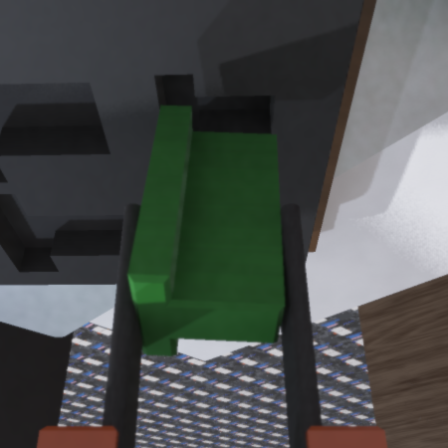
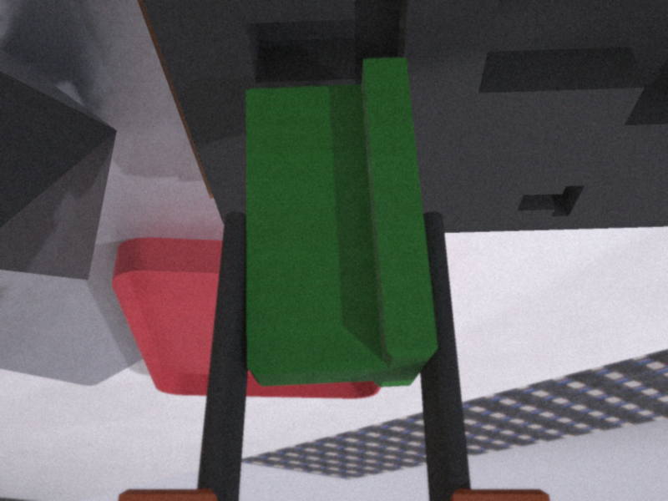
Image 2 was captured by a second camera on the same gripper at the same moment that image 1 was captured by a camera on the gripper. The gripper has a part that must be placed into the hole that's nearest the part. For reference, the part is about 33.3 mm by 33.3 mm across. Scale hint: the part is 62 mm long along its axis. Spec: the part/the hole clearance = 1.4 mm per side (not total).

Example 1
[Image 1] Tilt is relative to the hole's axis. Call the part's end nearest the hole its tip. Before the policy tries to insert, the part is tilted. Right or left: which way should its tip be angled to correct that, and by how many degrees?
Left, 2 degrees

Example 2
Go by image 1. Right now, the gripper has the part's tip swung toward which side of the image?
Right

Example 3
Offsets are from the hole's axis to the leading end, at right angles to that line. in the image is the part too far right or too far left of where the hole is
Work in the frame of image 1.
too far right

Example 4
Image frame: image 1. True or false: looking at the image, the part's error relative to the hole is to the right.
True

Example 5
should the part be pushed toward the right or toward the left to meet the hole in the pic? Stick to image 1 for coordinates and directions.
toward the left

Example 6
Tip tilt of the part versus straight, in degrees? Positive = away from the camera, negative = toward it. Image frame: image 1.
+8°

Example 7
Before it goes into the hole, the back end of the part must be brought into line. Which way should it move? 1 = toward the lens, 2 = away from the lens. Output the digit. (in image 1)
2

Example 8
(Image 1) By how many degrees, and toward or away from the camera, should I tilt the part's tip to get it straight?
8 degrees, toward the camera.

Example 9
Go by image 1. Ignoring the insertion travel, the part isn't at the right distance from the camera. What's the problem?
It's too close to the camera.

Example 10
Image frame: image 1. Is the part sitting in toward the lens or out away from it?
in

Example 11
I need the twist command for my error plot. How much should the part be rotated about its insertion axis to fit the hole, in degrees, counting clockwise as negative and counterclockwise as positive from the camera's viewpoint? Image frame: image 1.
2°
